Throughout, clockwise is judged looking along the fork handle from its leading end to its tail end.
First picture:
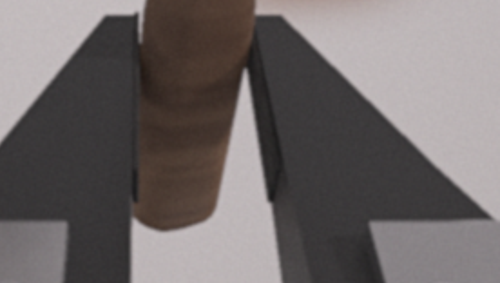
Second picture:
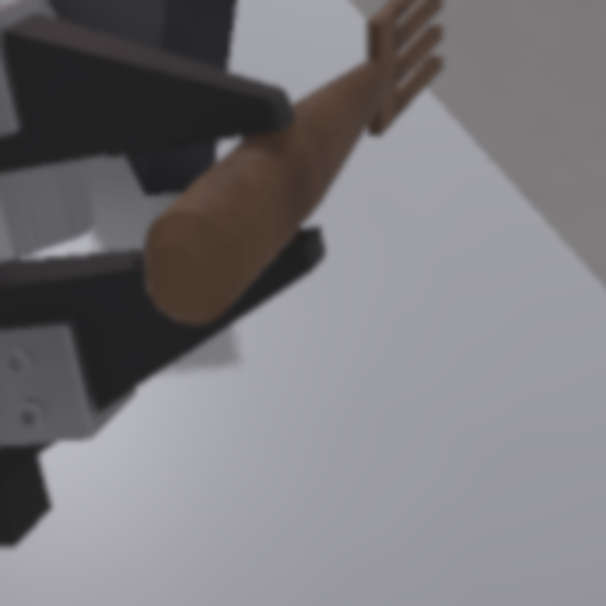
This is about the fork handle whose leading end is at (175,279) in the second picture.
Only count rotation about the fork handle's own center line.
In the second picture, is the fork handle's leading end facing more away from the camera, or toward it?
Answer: Toward

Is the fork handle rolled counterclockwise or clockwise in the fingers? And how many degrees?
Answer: Clockwise, 14°

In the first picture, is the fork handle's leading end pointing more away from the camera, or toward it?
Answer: Away
